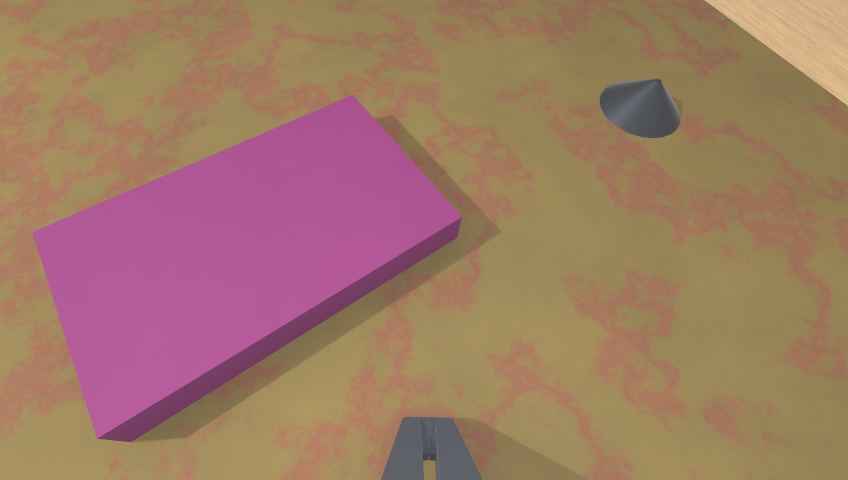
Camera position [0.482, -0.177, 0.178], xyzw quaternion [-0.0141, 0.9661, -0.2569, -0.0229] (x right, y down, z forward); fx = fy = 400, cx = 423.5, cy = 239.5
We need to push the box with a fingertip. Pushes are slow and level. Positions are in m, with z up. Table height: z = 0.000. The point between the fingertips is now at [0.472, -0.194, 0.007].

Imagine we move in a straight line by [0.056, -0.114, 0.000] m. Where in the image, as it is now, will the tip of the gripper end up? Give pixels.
[323, 182]

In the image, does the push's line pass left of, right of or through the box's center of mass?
Right of it

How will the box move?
It slides, and turns counterclockwise by about 35° (seen from above).
